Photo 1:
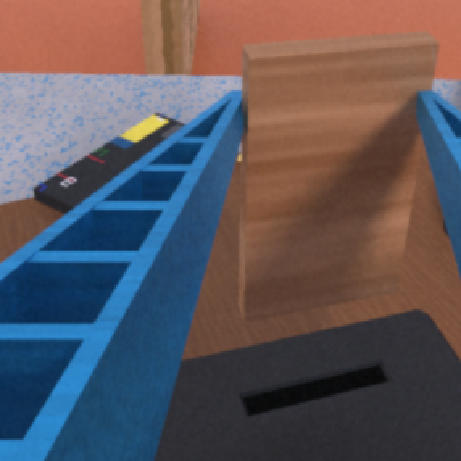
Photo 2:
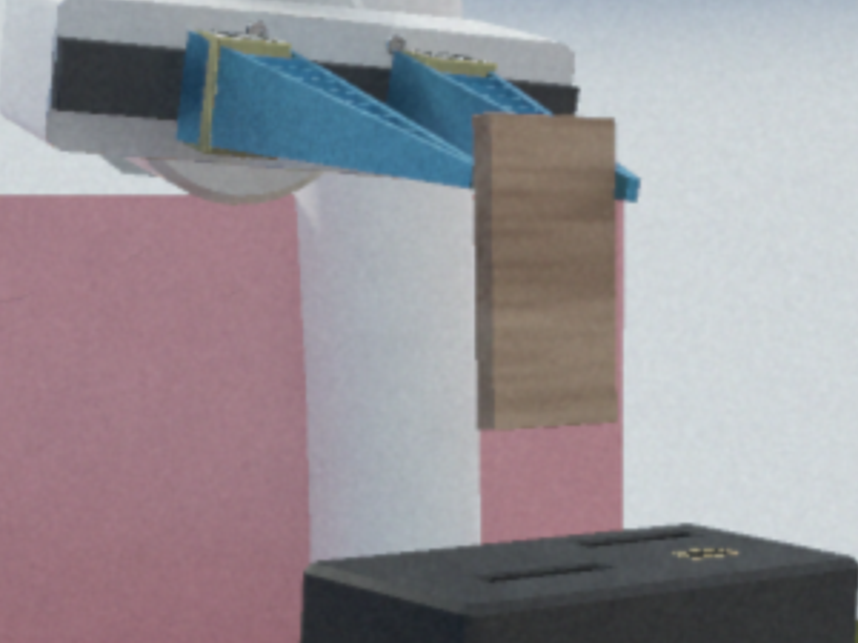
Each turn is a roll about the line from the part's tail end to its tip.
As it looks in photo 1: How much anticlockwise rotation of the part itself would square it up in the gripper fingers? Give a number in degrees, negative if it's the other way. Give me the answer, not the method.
-18.7
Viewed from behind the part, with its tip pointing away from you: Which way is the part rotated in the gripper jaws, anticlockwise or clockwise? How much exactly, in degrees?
18.7 deg anticlockwise
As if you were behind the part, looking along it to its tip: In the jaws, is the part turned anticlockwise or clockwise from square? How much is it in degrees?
18.7 deg anticlockwise
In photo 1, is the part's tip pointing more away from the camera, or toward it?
away
